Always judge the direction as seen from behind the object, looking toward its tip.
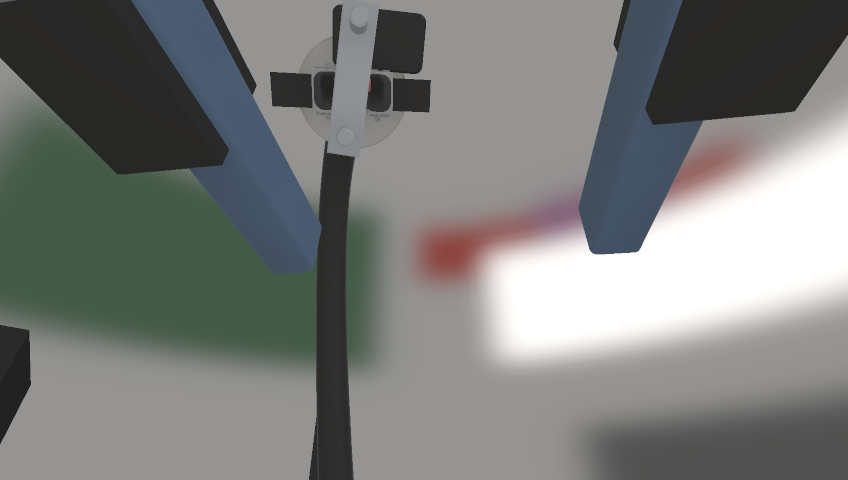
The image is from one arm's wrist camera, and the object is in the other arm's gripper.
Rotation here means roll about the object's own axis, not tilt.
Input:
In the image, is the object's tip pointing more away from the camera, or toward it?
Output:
Toward
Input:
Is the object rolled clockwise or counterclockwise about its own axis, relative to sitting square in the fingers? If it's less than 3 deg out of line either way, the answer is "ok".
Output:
Counterclockwise
